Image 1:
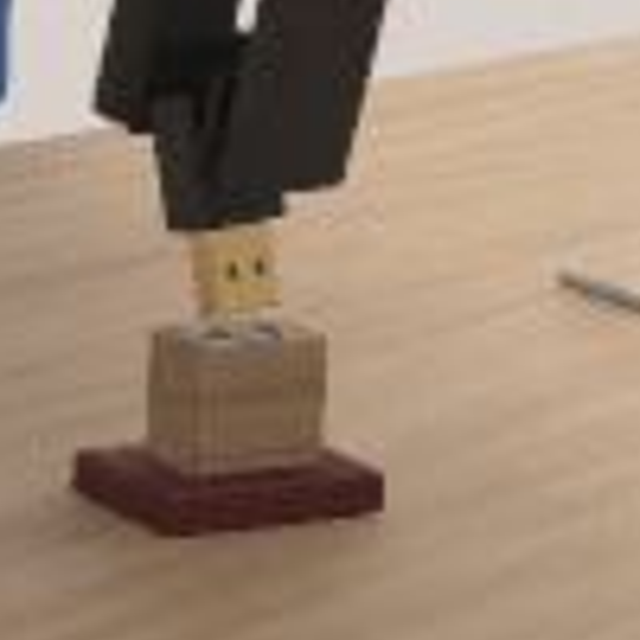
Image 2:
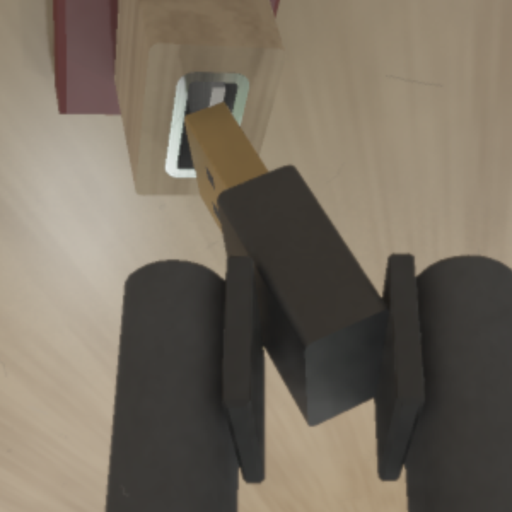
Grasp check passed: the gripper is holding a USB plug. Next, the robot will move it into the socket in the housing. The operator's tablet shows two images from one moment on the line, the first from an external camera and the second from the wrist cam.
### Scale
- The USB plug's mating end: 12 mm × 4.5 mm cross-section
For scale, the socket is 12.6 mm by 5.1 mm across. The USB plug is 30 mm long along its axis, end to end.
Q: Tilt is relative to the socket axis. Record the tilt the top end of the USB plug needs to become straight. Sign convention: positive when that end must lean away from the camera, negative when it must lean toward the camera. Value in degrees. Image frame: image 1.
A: -8°
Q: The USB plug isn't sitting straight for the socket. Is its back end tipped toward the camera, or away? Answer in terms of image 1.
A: Away
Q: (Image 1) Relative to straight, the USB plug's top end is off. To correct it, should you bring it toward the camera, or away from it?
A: toward
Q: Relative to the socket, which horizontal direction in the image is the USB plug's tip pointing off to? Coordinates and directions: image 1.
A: Right
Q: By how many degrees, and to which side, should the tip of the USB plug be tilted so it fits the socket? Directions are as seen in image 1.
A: 11° to the left
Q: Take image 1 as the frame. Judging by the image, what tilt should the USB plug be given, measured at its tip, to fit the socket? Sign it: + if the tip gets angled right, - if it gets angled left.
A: -11°
